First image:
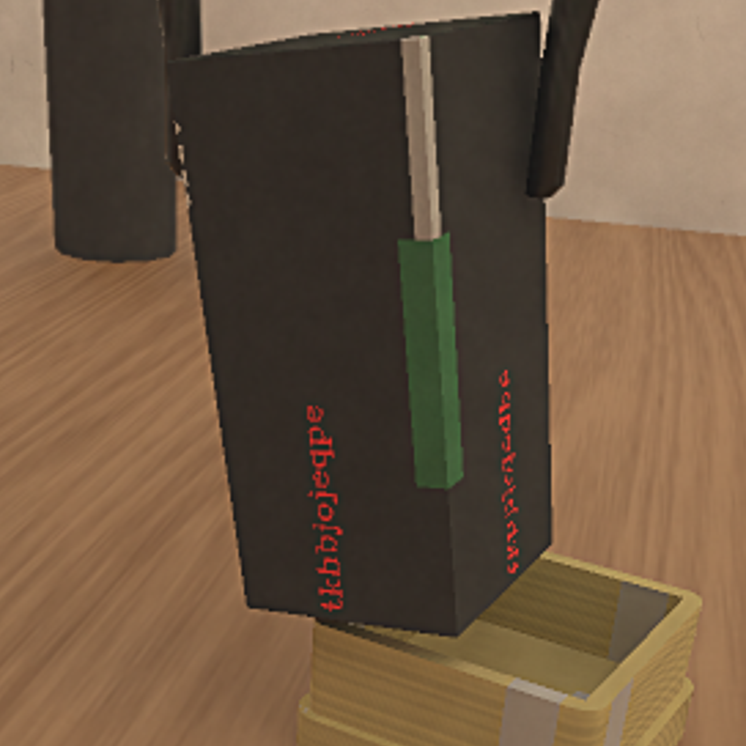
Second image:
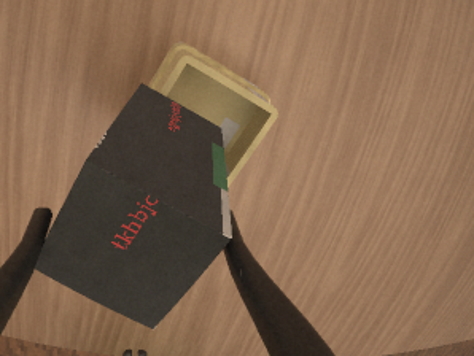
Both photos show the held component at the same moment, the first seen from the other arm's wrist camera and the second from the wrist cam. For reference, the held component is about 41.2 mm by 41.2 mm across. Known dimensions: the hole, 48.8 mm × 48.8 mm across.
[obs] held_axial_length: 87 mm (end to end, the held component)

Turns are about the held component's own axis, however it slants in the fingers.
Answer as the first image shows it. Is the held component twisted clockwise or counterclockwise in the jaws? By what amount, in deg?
clockwise, 27.9 degrees
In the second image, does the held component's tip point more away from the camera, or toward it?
away
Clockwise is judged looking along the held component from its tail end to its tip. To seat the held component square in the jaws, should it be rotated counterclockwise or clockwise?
counterclockwise
